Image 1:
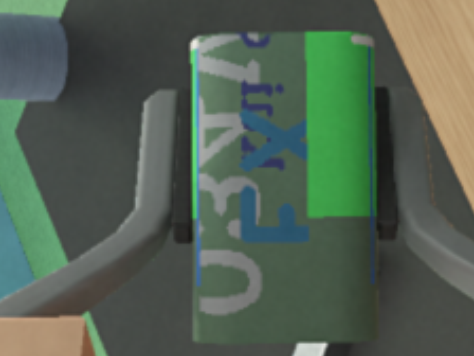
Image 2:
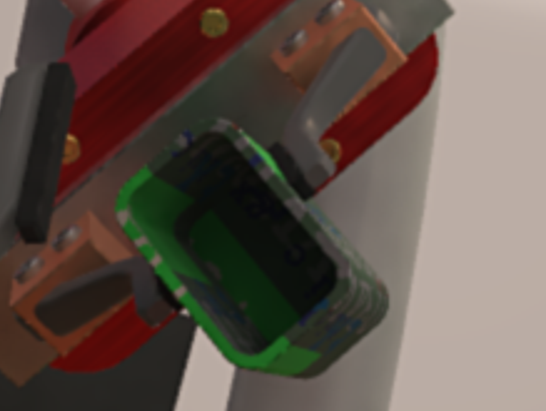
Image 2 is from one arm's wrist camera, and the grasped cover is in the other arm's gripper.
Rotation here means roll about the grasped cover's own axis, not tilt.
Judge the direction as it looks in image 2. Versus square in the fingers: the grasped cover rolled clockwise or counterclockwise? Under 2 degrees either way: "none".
none
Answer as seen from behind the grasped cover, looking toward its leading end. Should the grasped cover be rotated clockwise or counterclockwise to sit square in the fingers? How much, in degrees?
0 degrees
